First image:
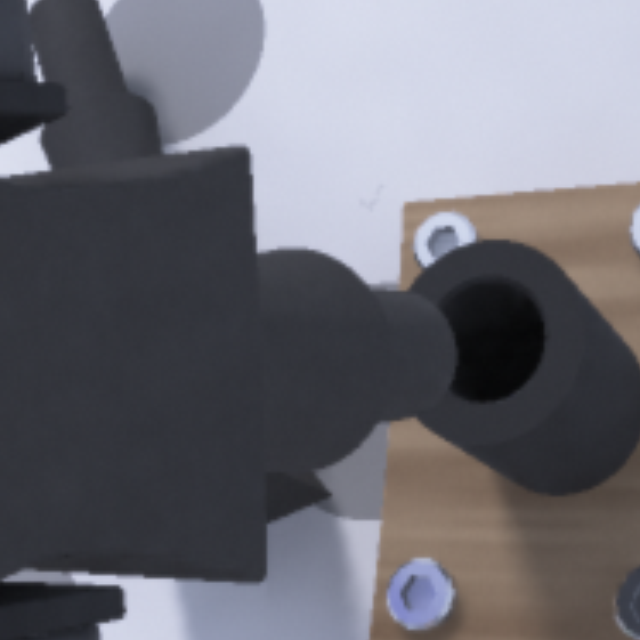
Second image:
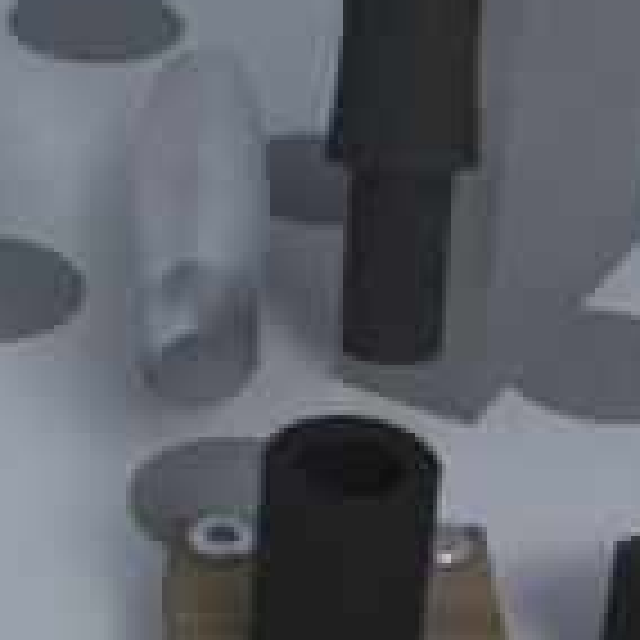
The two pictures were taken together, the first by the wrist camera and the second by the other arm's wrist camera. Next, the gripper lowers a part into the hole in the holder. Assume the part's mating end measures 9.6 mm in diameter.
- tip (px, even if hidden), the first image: [399, 355]
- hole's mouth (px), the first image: [485, 340]
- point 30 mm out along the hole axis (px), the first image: [334, 217]
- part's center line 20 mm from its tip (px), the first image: [280, 361]
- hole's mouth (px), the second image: [351, 463]
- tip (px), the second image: [390, 350]
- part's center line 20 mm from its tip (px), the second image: [403, 142]
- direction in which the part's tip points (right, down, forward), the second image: [-0.03, 0.95, 0.30]
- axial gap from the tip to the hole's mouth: 10 mm
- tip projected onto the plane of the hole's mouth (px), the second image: [380, 442]
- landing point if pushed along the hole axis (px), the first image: [445, 387]
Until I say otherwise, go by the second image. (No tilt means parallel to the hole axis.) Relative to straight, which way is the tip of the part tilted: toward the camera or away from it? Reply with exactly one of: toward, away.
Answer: toward
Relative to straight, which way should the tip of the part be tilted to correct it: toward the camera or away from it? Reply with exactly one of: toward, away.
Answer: away
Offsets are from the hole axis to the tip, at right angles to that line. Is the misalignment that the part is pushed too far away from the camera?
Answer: Yes
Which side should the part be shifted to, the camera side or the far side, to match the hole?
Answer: The camera side, 4 mm.
